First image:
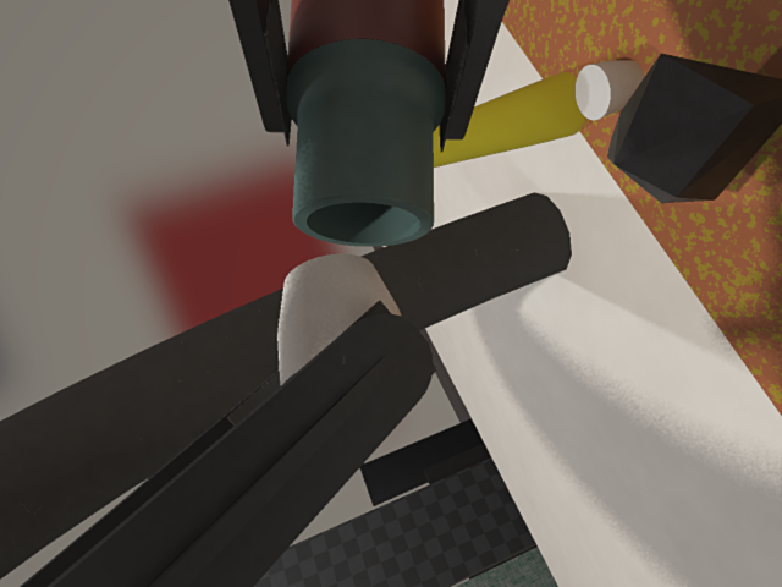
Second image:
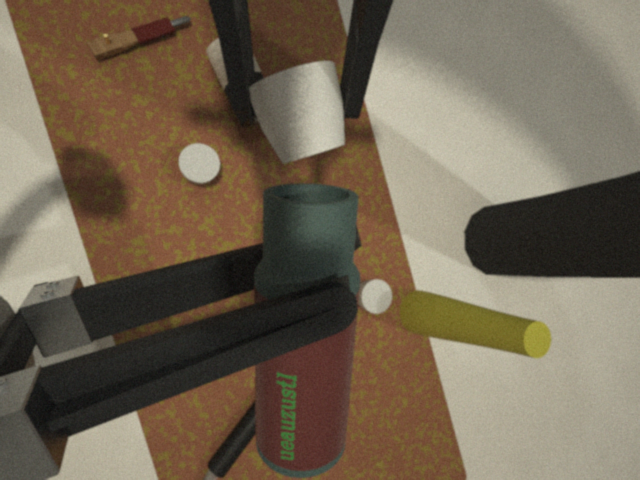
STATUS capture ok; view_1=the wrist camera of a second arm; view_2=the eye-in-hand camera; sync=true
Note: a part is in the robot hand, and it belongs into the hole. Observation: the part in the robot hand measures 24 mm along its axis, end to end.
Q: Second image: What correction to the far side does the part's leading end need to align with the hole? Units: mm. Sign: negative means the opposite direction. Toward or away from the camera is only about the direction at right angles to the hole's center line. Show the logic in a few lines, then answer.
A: The second image: leading end at (313, 154), hole at (311, 192)
The first image: leading end at (330, 280), hole at (363, 225)
Let g be the gap along the axis, d the offset away from the second image's camera, and s the offset to the right in the second image
s ≈ 0.4 mm
In the second image it looks 12.6 mm out along the axis: 0.98 g + 0.22 d = 12.6
In the first image it looks -7.5 mm across the axis (right is positive): 0.93 d - 0.36 s = -7.5
Solving: g = 14.6 mm, d = -7.9 mm
Answer: 7.9
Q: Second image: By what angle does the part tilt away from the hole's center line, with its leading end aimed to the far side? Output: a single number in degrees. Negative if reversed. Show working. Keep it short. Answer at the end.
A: If it were straight, the part would be seen about 83° from end-on
It's seen about 90° from end-on
Its tail end leans 90 - 83 = 7° to the far side, so its leading end points to the near side
Answer: -7
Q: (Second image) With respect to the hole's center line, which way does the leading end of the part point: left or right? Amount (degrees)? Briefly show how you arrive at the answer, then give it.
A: Leading end at (313, 154)
20 mm back along its center line: (295, 92)
If it were straight, that would be at (316, 88)
The difference has a component of 21.5 px left
At about 3.19 px/mm, that's 21.5 / 3.19 = 6.7 mm
Its tail end leans asin(6.7 / 20) = 20° that way, so its leading end points right
Answer: 20° right
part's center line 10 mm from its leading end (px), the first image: (338, 318)
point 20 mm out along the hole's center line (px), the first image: (362, 305)
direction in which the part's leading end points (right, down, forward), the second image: [0.29, 0.93, 0.22]
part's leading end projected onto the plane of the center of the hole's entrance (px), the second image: (311, 197)
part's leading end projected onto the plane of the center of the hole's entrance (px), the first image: (332, 220)
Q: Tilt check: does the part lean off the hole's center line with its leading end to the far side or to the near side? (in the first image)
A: far side
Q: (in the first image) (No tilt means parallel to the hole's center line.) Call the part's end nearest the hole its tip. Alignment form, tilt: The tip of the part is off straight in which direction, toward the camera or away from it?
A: The tip is off straight by 17° away from the camera.
